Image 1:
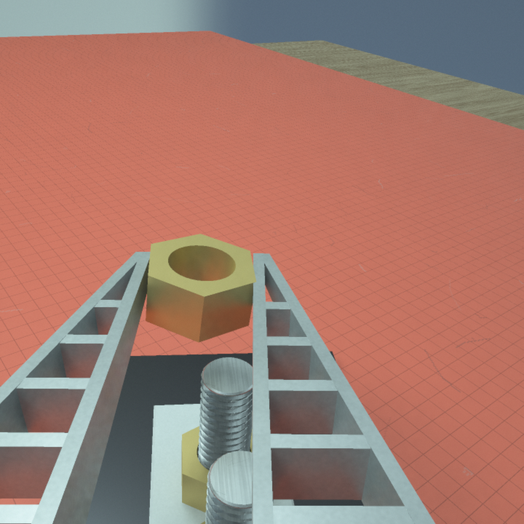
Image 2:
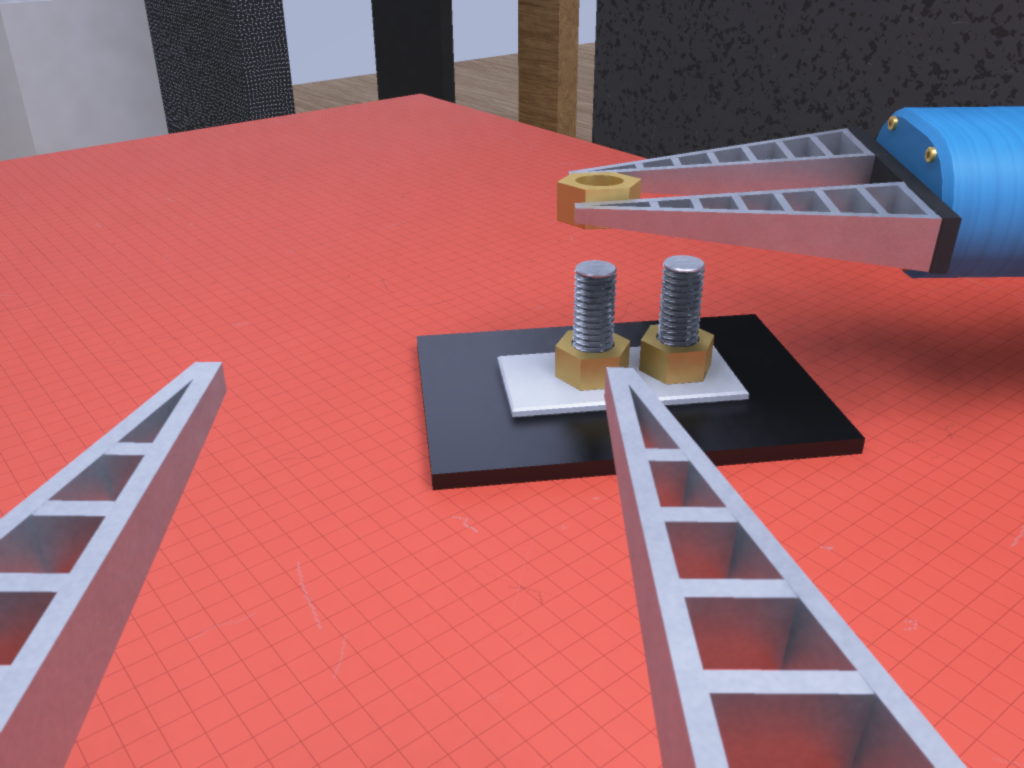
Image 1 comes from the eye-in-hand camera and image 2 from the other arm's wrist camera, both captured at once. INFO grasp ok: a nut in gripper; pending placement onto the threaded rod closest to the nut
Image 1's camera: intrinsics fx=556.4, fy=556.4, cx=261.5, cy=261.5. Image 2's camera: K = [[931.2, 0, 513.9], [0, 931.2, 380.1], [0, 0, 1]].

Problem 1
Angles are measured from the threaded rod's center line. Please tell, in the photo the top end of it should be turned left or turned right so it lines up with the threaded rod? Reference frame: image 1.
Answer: left
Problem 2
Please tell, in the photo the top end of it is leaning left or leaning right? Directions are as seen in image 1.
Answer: right
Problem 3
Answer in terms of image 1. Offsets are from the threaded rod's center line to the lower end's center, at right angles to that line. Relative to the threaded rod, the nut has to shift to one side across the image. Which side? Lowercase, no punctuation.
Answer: right
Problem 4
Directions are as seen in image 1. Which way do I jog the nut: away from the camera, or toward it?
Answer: toward
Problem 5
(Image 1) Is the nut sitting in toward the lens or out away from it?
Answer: out
